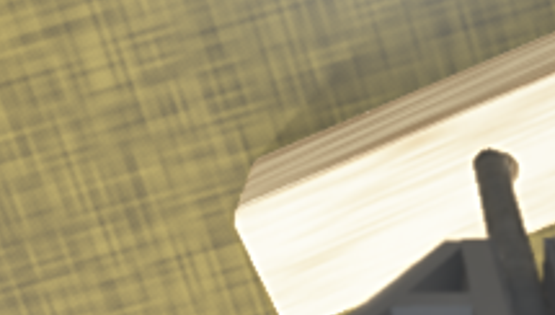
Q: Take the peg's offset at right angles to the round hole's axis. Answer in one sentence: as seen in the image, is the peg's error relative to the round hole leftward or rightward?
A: Its error is leftward.
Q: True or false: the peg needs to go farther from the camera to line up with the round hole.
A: True
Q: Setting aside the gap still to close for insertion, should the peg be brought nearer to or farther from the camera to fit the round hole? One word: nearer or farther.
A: farther
